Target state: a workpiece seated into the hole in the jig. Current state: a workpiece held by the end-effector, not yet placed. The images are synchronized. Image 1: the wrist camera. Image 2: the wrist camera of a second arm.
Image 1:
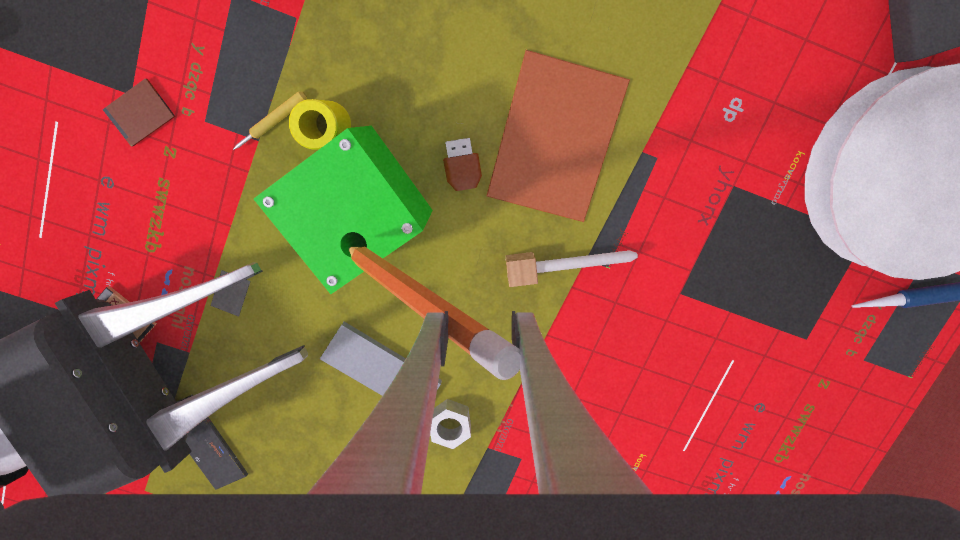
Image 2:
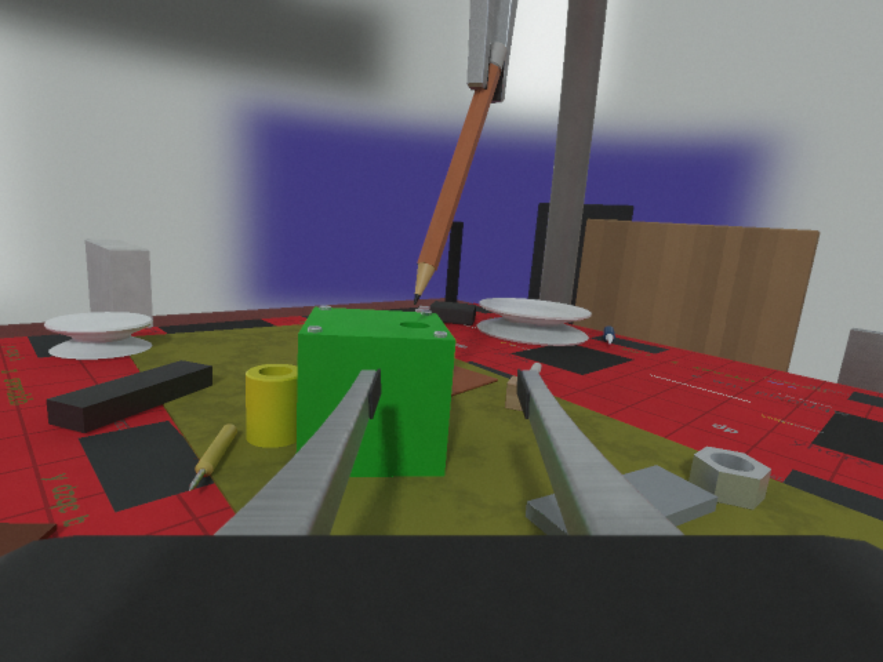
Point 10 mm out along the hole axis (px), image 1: (348, 249)
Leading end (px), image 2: (414, 304)
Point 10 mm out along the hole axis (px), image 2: (416, 302)
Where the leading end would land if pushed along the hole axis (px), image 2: (413, 324)
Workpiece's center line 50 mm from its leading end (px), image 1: (385, 273)
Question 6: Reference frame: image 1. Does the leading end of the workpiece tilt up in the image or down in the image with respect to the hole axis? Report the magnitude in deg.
0°
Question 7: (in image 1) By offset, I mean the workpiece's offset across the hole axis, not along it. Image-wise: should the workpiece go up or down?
Down
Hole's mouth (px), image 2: (414, 325)
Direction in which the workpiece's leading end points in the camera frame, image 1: [-0.49, -0.25, 0.84]
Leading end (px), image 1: (349, 247)
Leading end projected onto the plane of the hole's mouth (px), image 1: (353, 243)
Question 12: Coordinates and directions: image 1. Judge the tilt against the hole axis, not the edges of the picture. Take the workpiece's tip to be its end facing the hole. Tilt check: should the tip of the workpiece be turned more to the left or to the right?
right
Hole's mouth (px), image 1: (353, 245)
